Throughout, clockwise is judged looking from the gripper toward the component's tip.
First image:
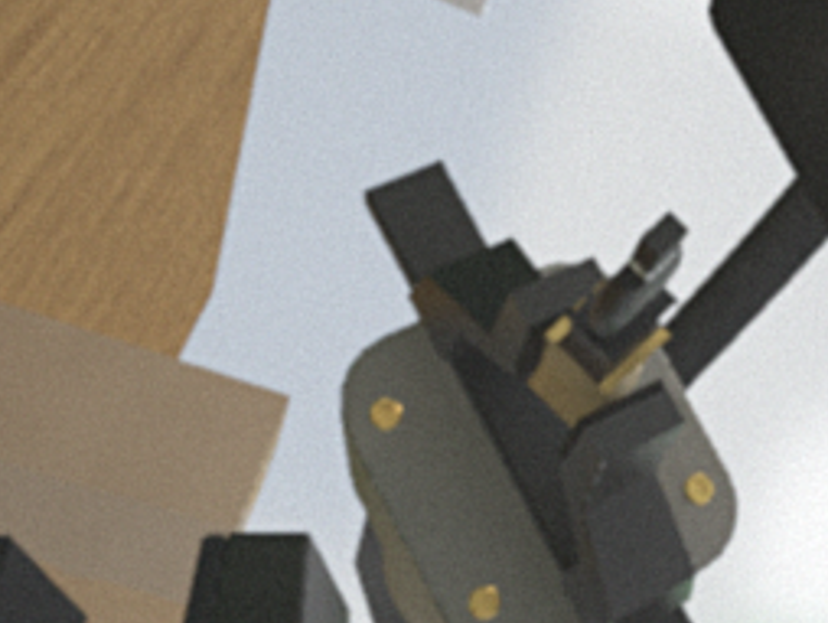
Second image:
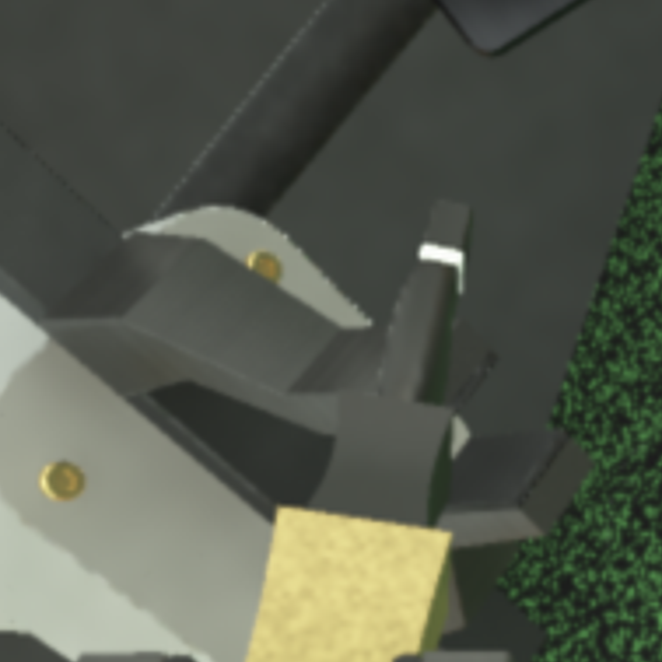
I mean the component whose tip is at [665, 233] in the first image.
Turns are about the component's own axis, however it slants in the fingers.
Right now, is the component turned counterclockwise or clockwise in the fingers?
Clockwise

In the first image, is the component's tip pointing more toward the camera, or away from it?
Toward
